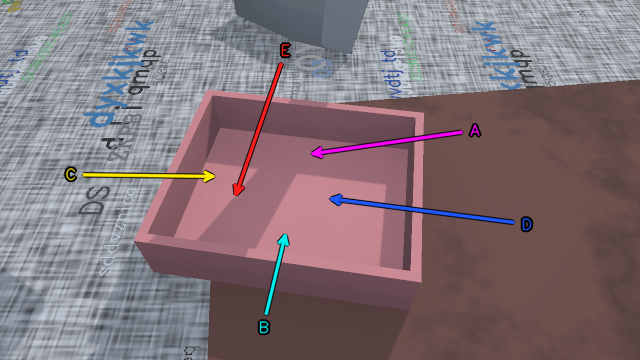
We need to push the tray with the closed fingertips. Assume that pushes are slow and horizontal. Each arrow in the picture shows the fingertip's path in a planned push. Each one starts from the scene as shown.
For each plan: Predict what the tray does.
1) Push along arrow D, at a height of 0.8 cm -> It slides along with almost no turn.
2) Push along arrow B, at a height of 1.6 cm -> It slides along with almost no turn.
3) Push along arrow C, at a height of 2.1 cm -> It slides along with almost no turn.
